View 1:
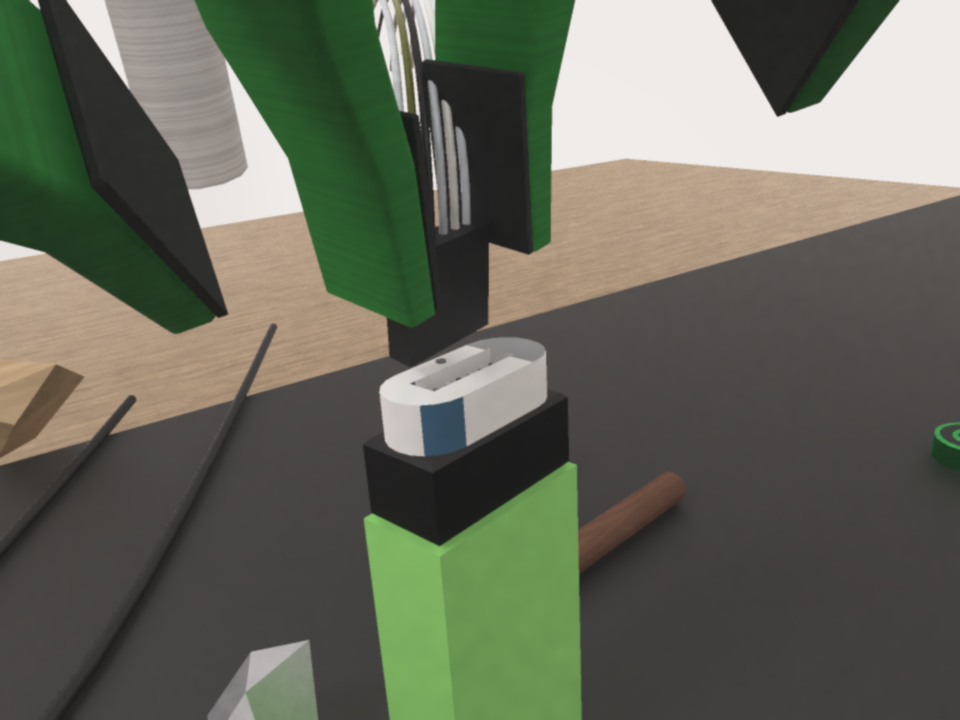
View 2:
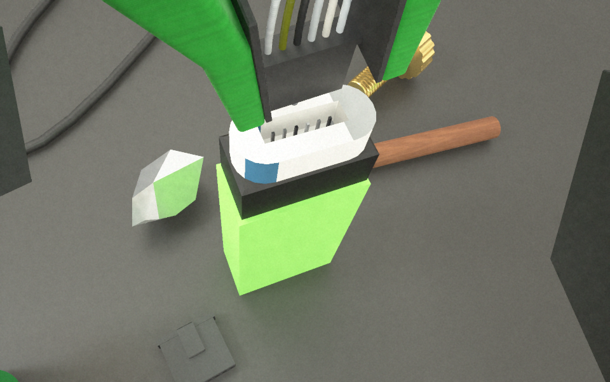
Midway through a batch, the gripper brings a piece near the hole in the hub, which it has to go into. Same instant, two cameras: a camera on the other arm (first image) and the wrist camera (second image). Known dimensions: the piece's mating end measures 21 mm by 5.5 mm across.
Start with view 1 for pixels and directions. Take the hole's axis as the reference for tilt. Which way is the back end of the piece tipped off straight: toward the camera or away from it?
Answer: The back end is tipped toward the camera.

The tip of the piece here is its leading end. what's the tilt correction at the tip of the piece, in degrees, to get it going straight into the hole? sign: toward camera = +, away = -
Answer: +11°

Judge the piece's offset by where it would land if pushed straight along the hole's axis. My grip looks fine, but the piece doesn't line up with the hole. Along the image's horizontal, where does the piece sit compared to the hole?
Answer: To the left of it.

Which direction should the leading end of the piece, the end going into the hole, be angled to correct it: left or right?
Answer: right

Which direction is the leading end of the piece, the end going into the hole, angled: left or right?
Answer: left

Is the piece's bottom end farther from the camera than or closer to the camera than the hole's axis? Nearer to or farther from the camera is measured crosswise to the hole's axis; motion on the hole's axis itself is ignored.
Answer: Farther

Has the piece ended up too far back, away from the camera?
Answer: Yes

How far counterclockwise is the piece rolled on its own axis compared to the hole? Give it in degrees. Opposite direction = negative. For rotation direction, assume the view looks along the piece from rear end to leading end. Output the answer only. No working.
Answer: 0
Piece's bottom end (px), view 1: [440, 341]
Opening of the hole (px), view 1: [463, 368]
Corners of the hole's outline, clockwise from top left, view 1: [409, 383], [490, 348], [514, 354], [433, 391]
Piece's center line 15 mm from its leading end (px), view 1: [438, 268]
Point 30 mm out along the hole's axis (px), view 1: [451, 205]
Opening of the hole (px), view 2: [303, 121]
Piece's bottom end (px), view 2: [296, 92]
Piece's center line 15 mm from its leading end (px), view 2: [301, 58]
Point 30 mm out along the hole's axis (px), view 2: [321, 26]
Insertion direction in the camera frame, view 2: [-0.12, 0.45, 0.88]
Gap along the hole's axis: 4 mm
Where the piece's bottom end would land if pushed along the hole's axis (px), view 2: [294, 103]
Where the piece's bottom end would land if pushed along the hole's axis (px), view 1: [442, 362]
